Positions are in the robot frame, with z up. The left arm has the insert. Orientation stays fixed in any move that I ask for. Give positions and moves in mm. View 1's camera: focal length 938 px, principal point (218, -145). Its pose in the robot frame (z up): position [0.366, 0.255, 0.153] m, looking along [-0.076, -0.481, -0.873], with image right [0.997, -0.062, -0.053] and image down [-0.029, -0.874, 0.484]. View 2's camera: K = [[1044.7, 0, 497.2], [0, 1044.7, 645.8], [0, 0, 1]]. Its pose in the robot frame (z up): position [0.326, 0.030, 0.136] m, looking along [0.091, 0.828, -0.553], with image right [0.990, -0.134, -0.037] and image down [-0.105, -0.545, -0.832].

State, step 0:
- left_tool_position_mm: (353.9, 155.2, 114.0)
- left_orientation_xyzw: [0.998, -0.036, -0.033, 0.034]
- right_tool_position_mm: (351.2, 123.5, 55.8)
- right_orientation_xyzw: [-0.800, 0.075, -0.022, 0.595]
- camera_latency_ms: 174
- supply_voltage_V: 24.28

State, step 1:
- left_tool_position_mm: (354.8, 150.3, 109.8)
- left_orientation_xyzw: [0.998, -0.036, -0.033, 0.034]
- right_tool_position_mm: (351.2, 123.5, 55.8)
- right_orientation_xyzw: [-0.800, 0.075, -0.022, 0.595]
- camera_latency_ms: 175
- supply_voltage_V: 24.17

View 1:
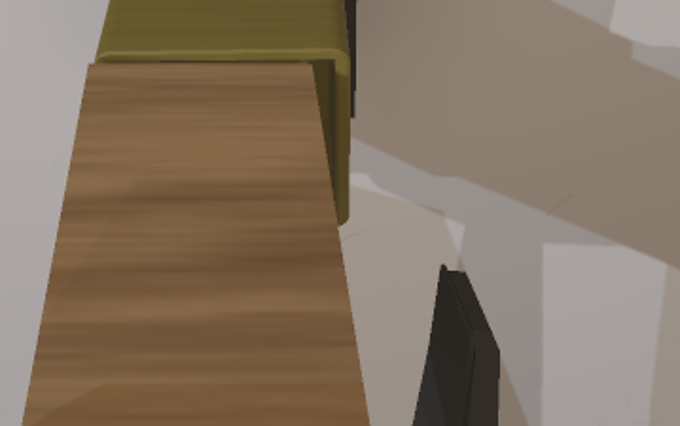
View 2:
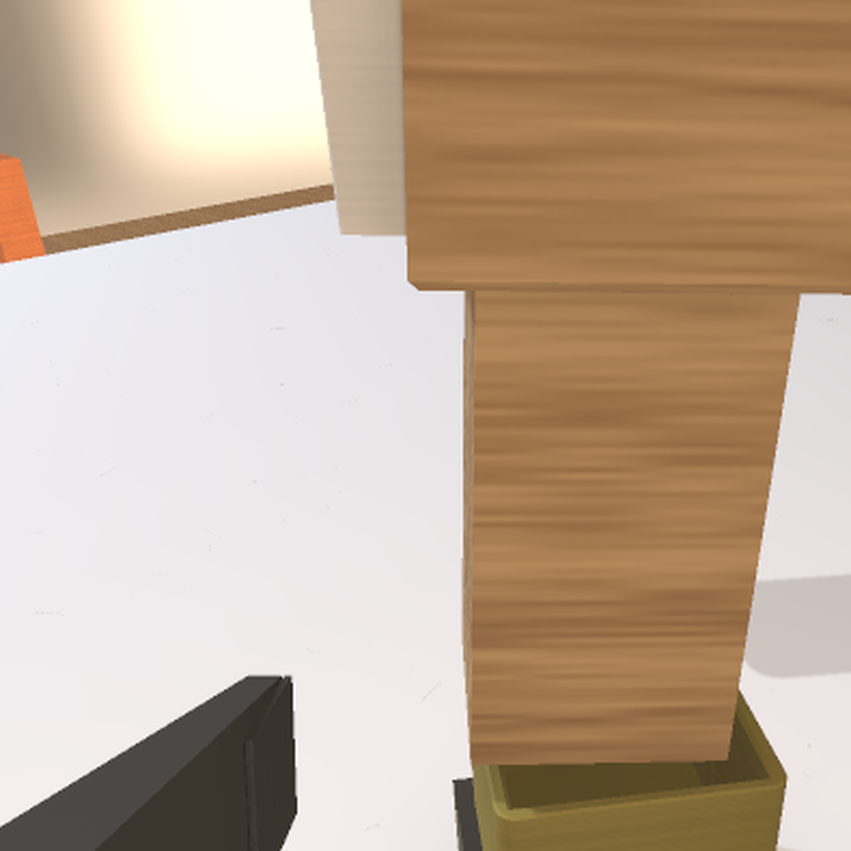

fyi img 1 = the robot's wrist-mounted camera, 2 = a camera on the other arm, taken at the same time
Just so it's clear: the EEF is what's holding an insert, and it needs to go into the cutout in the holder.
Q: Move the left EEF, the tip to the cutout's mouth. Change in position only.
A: (4.0, -1.6, -2.3)
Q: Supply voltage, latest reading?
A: 24.17 V
